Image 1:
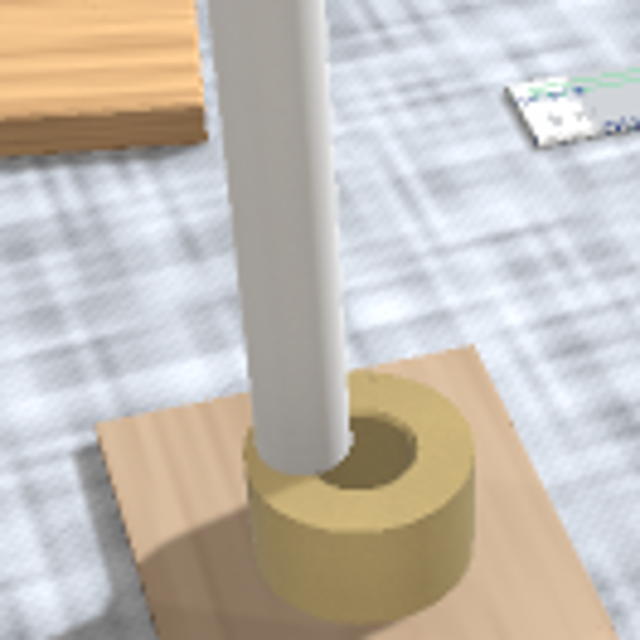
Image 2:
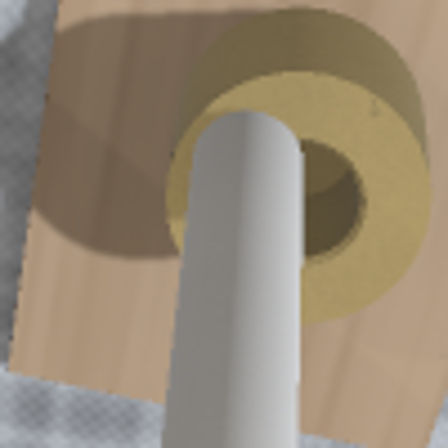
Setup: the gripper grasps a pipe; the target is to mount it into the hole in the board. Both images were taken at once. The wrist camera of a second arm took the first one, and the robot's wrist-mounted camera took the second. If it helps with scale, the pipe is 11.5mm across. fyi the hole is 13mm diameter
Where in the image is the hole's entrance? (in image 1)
(359,448)

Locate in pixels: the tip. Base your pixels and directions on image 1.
(303,442)

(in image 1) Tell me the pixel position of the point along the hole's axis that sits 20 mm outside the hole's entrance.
(352,320)

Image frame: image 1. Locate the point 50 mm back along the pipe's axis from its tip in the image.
(272,81)

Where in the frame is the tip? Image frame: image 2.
(247,165)

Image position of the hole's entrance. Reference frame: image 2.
(298,204)

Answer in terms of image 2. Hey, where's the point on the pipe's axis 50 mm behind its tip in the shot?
(230,434)

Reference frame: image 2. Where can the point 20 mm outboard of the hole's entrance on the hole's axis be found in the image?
(296,300)

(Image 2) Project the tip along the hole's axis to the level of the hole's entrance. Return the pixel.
(247,164)

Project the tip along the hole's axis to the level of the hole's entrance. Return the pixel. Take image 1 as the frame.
(303,443)

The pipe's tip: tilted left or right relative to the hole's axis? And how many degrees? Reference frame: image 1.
0°
